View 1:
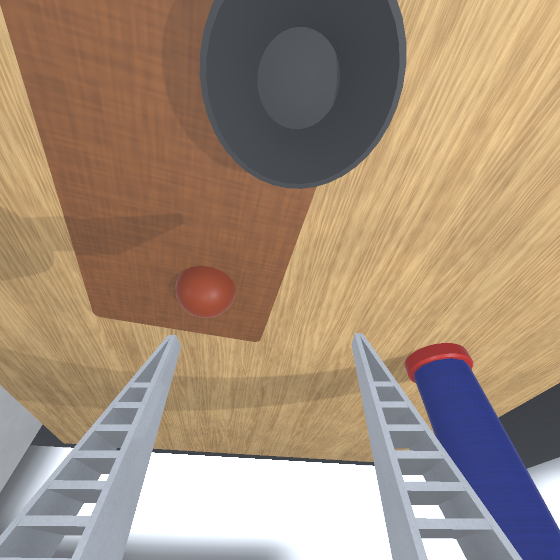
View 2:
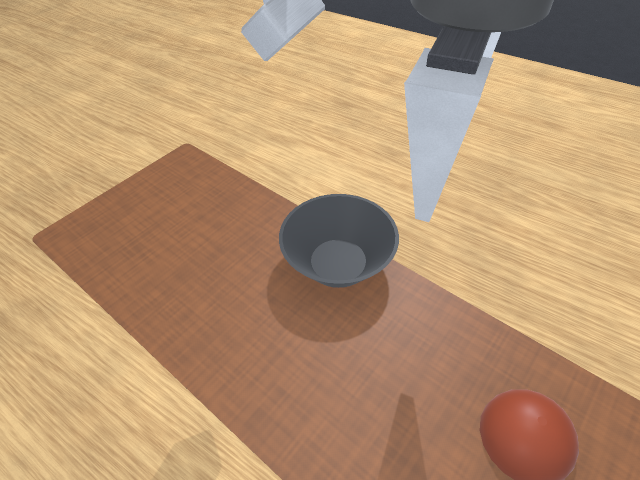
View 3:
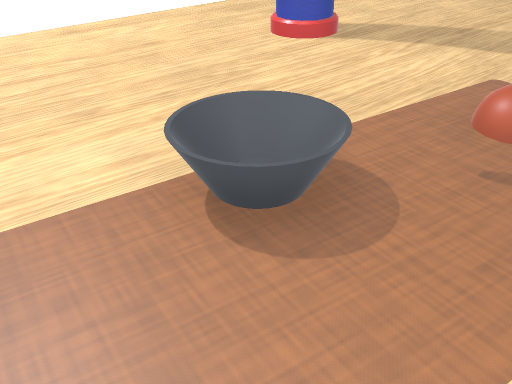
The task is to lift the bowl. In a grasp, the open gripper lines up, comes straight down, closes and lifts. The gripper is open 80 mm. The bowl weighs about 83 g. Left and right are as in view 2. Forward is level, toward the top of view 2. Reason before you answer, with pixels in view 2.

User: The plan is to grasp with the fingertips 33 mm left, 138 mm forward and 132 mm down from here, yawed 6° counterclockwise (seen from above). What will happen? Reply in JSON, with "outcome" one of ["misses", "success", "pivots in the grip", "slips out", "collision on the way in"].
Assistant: Open fingertips: (357, 212) and (373, 165)
Their height above the table: 21 mm
Way in: a finger hits the bowl at (362, 198).
Answer: {"outcome": "collision on the way in"}
